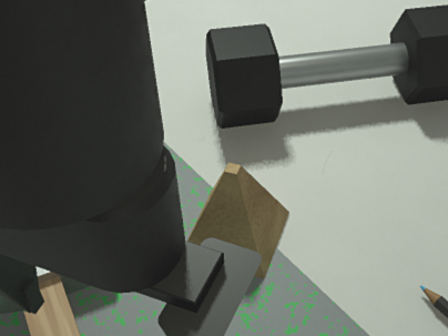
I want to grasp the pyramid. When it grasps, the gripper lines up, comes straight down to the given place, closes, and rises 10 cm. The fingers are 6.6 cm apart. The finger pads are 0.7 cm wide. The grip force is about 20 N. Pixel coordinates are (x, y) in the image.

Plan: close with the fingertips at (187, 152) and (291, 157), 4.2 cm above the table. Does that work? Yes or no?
No
